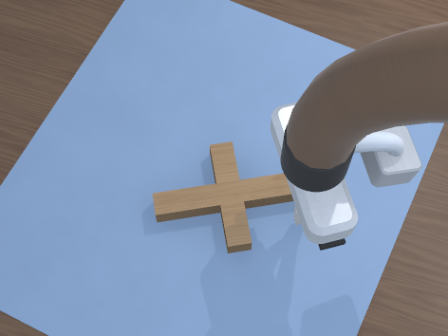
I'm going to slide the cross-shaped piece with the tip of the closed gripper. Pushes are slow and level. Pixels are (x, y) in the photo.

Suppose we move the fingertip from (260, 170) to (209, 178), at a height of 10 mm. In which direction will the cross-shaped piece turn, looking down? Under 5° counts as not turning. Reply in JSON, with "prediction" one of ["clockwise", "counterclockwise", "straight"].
{"prediction": "counterclockwise"}

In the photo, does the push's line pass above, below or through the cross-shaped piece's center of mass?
Above it

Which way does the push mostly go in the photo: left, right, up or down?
left
